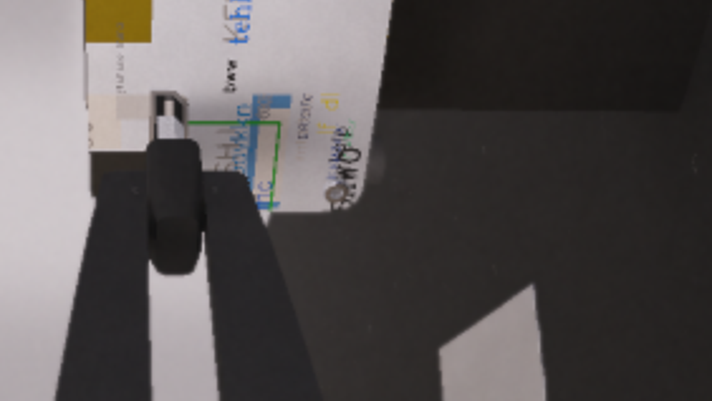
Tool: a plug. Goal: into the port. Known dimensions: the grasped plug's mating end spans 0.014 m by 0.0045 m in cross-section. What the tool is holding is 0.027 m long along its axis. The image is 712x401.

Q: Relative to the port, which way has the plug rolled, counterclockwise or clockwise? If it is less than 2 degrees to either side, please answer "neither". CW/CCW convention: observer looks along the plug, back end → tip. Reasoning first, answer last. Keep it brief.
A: Across its tip, its midline runs from [157, 147] to [182, 147]
Matched to the port, that would run from [157, 147] to [182, 147]
So it's rolled about 0°
Answer: neither

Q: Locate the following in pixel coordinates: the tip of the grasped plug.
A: [169, 147]

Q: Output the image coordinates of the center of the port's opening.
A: [168, 128]

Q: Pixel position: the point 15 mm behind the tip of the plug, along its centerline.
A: [173, 198]

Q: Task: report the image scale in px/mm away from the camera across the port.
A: 4.6

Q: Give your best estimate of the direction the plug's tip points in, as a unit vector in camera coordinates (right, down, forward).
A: [0.00, -0.55, 0.84]

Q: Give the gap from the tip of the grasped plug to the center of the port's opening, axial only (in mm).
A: 6.2

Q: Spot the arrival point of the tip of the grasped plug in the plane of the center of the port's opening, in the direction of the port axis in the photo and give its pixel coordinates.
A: [168, 128]
